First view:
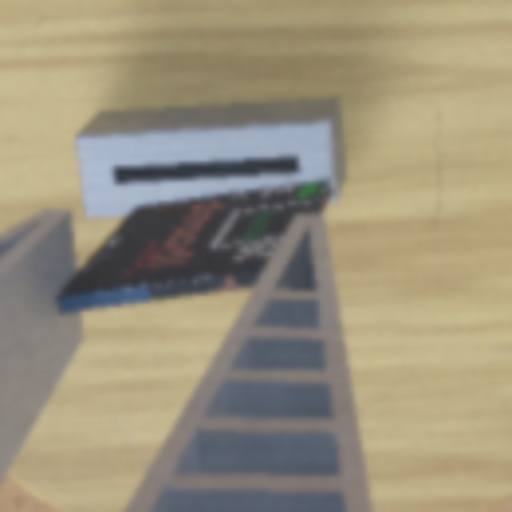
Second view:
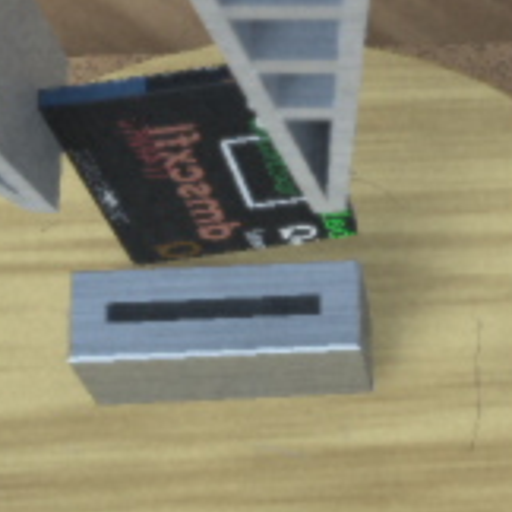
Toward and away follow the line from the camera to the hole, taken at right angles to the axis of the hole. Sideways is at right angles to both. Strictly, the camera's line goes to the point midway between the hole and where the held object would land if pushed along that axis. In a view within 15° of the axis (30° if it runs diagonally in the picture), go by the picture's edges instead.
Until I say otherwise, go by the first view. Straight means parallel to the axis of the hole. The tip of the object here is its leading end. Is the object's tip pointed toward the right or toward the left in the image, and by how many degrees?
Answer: Toward the right, 2°
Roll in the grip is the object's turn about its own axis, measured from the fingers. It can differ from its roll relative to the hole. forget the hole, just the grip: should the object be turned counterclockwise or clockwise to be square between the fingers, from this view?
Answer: clockwise
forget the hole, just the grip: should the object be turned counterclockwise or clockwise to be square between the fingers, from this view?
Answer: clockwise
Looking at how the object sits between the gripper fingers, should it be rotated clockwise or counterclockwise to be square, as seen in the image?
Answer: Clockwise
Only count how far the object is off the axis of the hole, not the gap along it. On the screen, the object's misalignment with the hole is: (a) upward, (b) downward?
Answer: (a) upward
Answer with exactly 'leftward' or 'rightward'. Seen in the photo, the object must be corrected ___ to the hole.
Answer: leftward
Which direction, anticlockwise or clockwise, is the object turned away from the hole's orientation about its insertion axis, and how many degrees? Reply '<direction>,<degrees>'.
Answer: anticlockwise,5
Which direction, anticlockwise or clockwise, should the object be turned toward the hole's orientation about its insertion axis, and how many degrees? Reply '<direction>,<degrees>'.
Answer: clockwise,5
